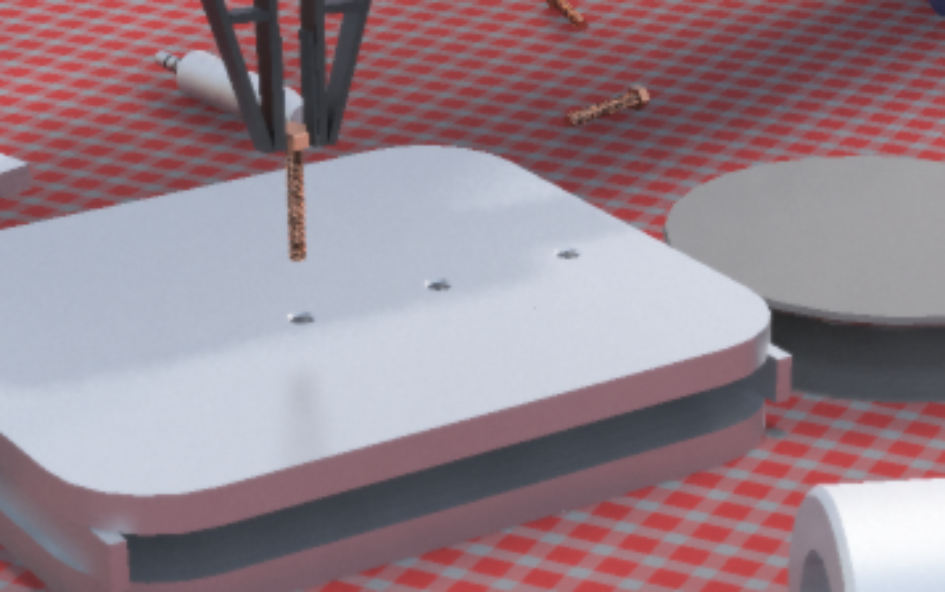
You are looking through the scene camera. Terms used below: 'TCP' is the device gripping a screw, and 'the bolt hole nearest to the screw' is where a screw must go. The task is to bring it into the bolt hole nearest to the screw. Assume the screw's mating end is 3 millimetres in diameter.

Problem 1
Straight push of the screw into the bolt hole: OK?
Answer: Not yet. Tilt the screw's rear end 8 degrees away from the camera, pivoting on its tip. Then slide it straight in.
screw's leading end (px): (297, 258)
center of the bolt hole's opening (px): (301, 317)
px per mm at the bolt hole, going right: 5.9
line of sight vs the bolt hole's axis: 67 degrees
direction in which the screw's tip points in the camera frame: [-0.04, 0.77, 0.64]
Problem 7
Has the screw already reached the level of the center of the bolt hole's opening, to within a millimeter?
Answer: no
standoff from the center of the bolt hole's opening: 10.7 mm
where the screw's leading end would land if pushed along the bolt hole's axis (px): (299, 317)
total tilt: 8 degrees
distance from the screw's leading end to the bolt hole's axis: 0.4 mm
